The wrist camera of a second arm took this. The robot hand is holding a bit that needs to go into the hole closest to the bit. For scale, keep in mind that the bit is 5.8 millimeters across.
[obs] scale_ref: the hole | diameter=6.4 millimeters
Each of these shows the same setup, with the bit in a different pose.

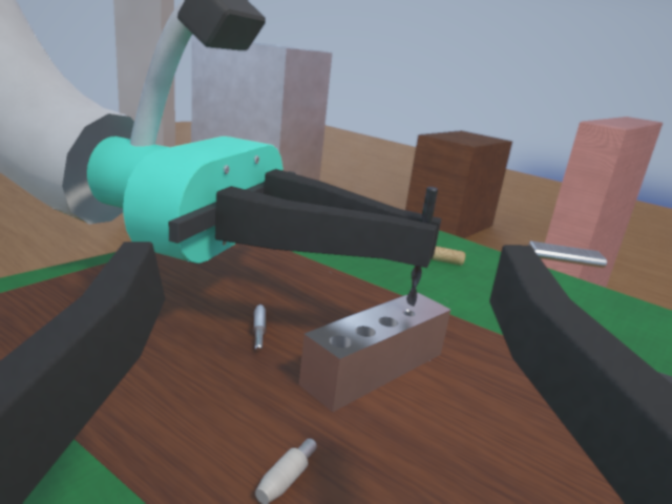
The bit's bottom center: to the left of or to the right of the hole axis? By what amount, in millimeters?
0.0 mm
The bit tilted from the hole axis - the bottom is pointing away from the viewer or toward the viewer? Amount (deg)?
0°
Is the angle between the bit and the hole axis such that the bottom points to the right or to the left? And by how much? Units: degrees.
0°

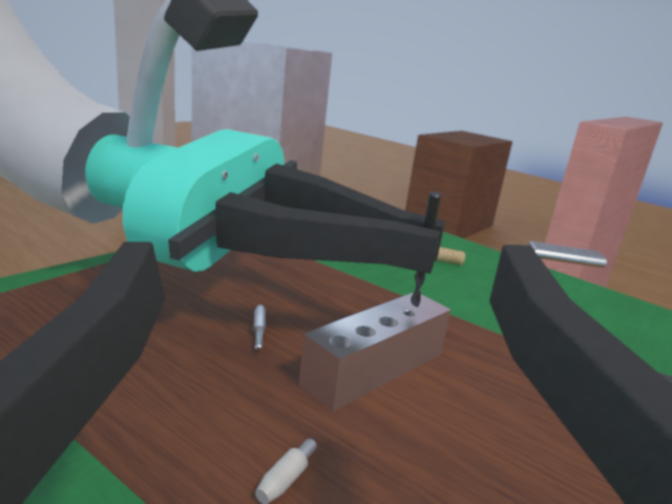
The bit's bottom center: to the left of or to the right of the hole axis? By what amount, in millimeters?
Right, 2.2 mm
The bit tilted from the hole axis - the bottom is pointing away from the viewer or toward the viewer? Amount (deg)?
Away, 7°
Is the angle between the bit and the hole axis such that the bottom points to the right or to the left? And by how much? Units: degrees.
0°

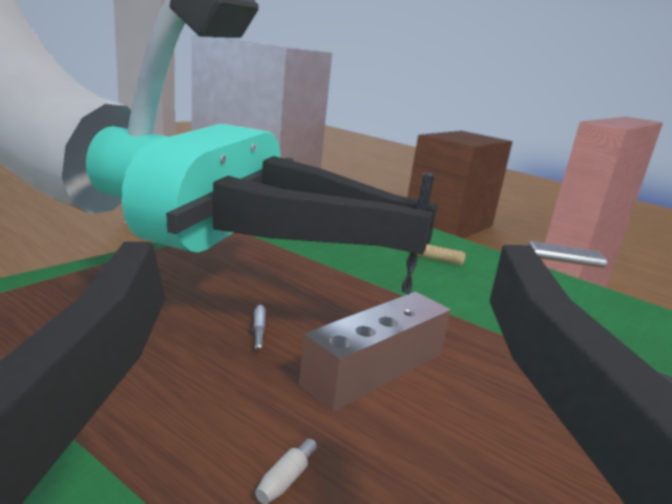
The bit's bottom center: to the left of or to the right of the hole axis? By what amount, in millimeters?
Left, 3.9 mm
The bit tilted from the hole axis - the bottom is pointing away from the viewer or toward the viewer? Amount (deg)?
Toward, 4°
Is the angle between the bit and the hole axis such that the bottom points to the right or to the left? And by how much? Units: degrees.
Left, 1°

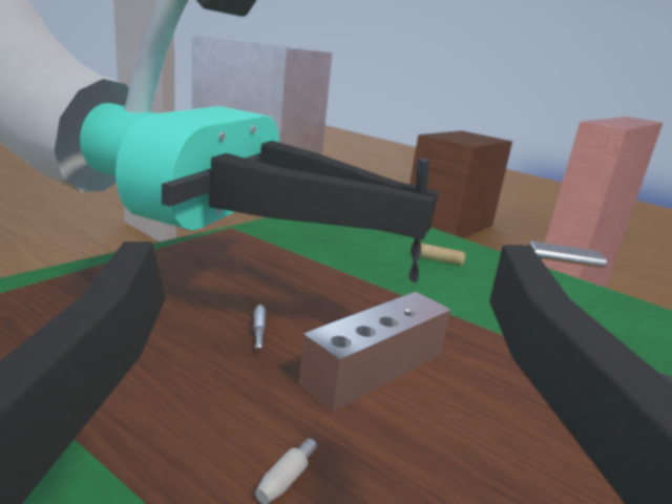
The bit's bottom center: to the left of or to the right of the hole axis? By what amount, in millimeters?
Left, 0.8 mm
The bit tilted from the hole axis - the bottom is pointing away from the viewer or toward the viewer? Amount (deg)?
Toward, 1°
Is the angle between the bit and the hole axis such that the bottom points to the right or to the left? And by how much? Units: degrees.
Right, 5°

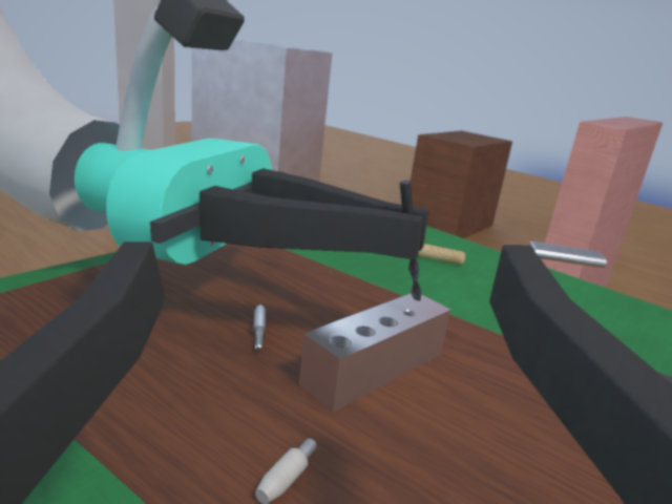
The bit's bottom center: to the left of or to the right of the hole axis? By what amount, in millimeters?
Right, 2.8 mm
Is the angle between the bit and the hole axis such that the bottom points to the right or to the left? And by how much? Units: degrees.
Right, 15°

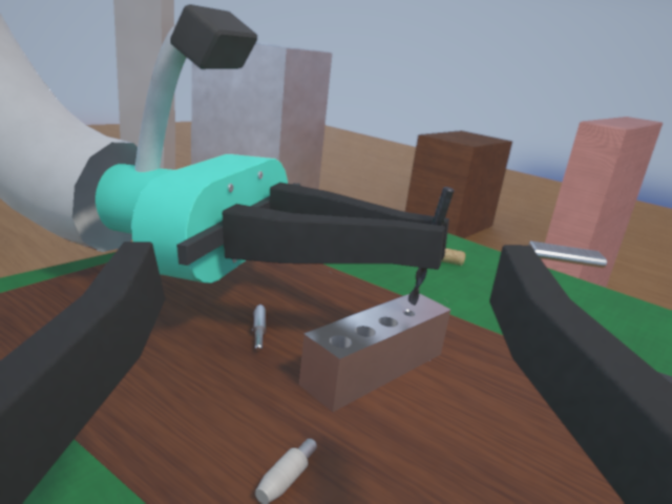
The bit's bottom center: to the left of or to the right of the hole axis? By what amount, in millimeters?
Right, 0.4 mm
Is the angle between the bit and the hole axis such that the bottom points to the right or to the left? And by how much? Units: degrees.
Left, 7°
